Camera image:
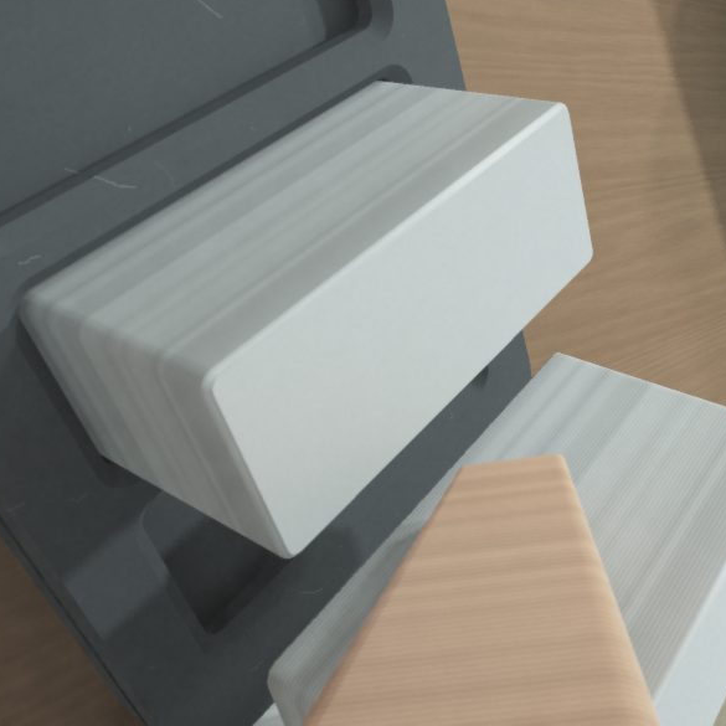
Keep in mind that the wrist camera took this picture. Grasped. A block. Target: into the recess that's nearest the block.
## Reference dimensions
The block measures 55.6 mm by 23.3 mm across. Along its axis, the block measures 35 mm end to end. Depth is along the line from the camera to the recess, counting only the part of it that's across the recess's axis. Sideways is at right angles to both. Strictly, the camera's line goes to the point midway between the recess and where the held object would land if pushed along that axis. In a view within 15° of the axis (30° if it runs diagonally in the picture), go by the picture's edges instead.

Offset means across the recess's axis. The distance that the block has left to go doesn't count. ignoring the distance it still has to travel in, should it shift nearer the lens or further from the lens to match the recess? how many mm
further from the lens, 1.7 mm
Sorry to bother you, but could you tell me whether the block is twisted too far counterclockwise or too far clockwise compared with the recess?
Clockwise
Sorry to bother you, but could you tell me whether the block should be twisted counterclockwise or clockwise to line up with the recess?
Counterclockwise
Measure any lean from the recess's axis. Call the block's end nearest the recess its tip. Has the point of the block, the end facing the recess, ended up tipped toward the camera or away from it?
Toward the camera
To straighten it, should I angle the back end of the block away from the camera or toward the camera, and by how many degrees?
Toward the camera, 5 degrees
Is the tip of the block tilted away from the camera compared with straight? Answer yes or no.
no
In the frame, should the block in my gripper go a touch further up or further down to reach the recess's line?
up
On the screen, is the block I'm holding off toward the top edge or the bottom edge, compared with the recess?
bottom
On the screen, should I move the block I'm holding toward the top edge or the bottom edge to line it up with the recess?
top
